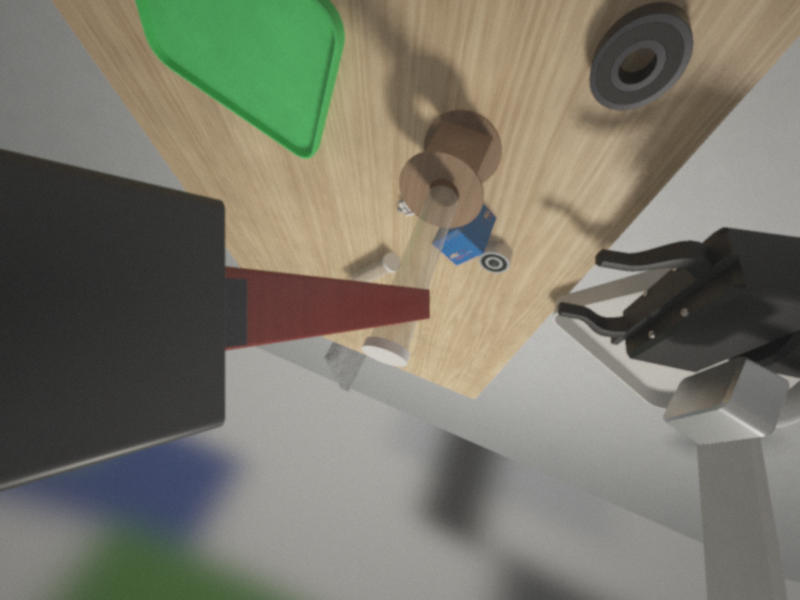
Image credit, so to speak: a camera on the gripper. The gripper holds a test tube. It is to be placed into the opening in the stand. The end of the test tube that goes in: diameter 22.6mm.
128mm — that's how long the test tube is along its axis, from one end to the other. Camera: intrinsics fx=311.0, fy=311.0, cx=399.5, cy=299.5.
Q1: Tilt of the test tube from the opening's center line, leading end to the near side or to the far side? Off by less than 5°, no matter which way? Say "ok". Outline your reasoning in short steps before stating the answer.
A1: Leading end at [442, 197]
50 mm back along its center line: [423, 249]
If it were straight, that would be at [418, 244]
The difference has a component of 2.1 px to the far side
At about 0.96 px/mm, that's 2.1 / 0.96 = 2.2 mm
Its rear end leans asin(2.2 / 50) = 3° that way, so its leading end points to the near side
=> ok

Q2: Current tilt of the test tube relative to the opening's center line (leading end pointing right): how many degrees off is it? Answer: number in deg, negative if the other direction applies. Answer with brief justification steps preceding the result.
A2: Leading end at [442, 197]
50 mm back along its center line: [423, 249]
If it were straight, that would be at [418, 244]
The difference has a component of 6.7 px right
At about 1.5 px/mm, that's 6.7 / 1.5 = 4.5 mm
Its rear end leans asin(4.5 / 50) = 5° that way, so its leading end points left
=> -5

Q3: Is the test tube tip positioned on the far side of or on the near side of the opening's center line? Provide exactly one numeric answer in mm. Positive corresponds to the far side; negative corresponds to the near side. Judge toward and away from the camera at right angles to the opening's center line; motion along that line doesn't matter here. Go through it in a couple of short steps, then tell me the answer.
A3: Leading end at [442, 197], opening at [443, 193]
Gap along the axis ≈ 10.2 mm
Pushed straight in, it lands at [447, 188]
Its miss has a component of 5.9 px to the near side
Scale that way ≈ 1.06 px/mm
Offset = 5.9 / 1.06 = 5.6 mm
=> -5.6

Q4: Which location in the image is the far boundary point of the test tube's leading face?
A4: [438, 206]

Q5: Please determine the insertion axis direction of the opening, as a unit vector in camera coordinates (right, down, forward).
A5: [0.39, -0.79, 0.48]

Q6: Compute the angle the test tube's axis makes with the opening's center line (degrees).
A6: 6°
